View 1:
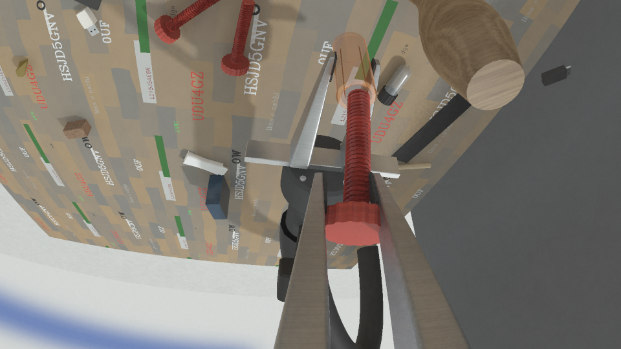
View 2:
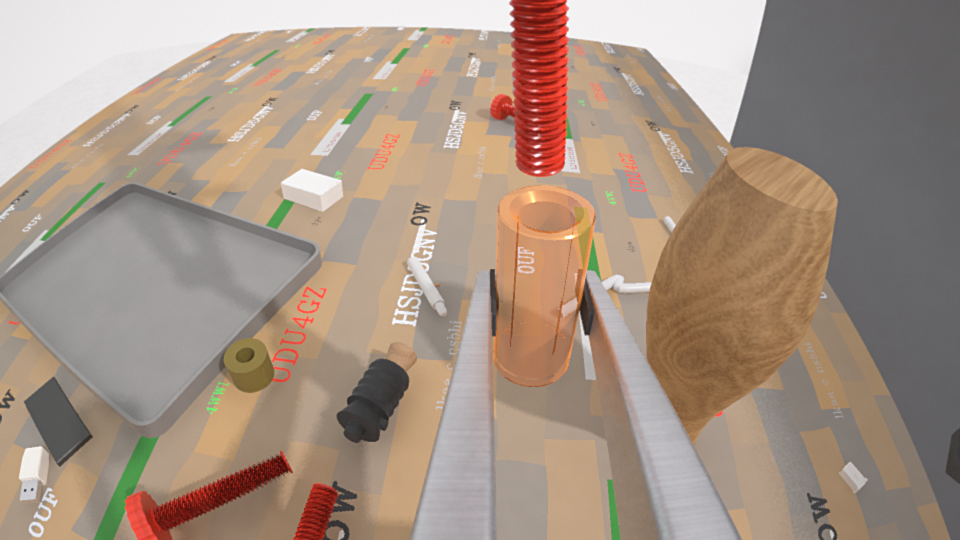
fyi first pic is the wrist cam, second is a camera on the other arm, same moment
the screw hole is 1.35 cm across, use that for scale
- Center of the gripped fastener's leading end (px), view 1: [358, 96]
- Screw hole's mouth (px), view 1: [356, 96]
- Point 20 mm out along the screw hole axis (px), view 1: [359, 121]
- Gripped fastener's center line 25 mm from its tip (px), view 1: [358, 133]
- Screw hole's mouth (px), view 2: [547, 209]
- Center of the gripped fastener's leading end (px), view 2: [540, 164]
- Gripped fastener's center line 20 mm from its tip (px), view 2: [540, 86]
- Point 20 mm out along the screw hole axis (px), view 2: [553, 130]
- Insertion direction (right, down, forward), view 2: [0.00, 0.77, 0.64]
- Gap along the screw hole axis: 8 mm
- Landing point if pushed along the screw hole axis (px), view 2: [538, 193]
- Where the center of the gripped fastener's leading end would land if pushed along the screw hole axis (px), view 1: [357, 86]

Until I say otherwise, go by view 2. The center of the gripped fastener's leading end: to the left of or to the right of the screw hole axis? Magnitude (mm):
2 mm left

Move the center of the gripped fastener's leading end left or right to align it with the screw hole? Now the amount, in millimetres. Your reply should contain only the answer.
2 mm right

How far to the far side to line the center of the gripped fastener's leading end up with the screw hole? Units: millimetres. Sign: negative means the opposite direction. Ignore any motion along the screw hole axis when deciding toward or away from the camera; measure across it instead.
-7

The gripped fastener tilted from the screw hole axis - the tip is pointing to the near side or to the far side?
Far side

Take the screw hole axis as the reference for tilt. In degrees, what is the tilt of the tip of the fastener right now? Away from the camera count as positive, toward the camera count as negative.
+6°

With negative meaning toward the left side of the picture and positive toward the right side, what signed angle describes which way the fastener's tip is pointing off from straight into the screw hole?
+3°

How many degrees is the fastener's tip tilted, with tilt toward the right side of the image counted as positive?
3°

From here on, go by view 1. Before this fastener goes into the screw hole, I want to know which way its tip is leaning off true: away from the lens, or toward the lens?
Toward the lens

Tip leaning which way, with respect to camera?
Toward the camera.
